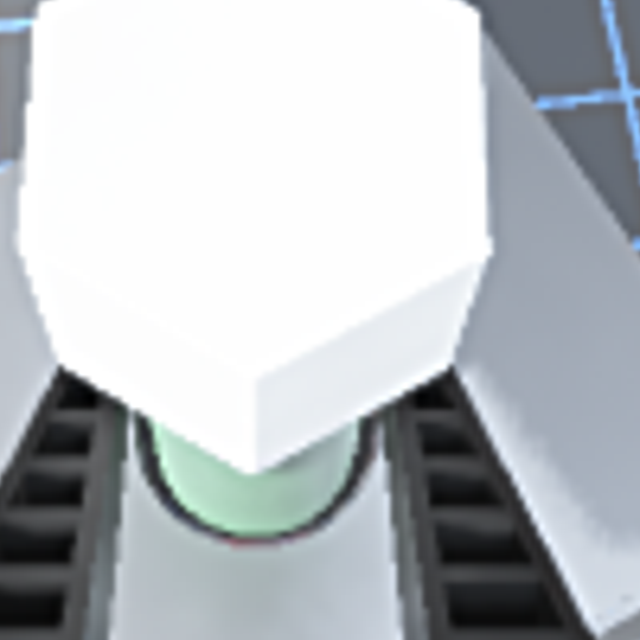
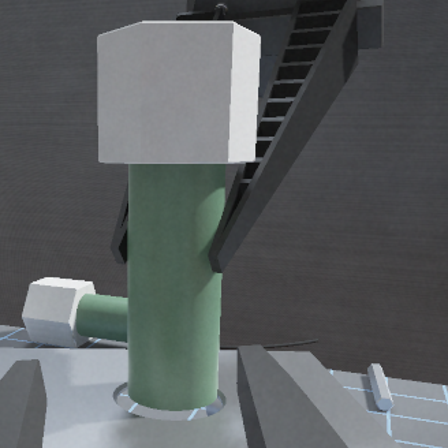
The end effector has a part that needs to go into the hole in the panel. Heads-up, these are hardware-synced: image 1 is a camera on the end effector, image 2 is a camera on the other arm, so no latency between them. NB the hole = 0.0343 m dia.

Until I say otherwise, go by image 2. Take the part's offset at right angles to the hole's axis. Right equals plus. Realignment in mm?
-0.9 mm
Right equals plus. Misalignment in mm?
0.9 mm
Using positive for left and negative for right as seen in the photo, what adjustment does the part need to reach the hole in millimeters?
+0.9 mm
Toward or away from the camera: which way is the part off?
Away from the camera
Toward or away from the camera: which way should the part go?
Toward the camera
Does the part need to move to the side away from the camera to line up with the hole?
No
